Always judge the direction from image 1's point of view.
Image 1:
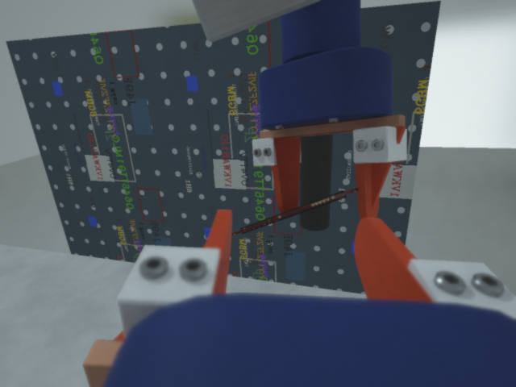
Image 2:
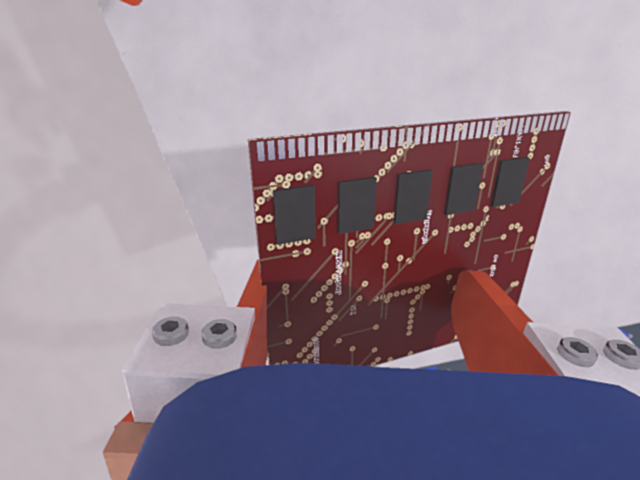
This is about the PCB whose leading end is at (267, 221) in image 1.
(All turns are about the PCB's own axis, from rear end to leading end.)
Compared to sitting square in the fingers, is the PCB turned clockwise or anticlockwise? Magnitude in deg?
Anticlockwise, 21°

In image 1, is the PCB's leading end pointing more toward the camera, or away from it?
Toward
